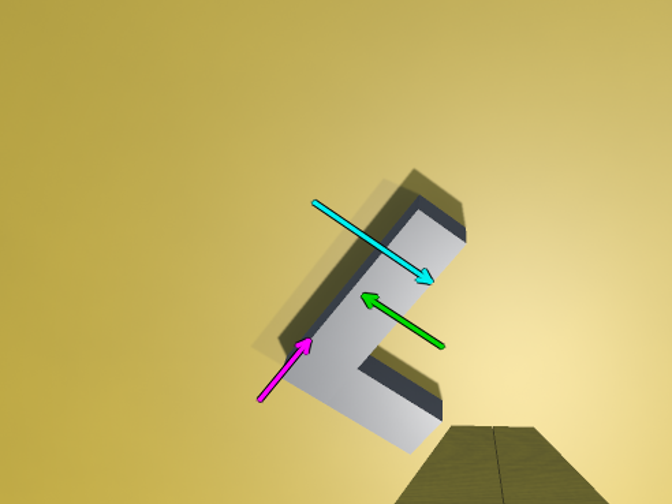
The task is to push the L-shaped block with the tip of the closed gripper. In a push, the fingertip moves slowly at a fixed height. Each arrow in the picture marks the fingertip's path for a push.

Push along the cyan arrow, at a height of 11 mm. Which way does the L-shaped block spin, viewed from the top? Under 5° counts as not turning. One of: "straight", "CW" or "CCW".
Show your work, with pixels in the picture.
The push goes from [314, 202] to [430, 281].
In the picture, it goes mostly right.
The center of mass is at [375, 336].
The push's line passes above the center of mass.
Pushing right, above the center of mass, turns it clockwise.
Answer: CW
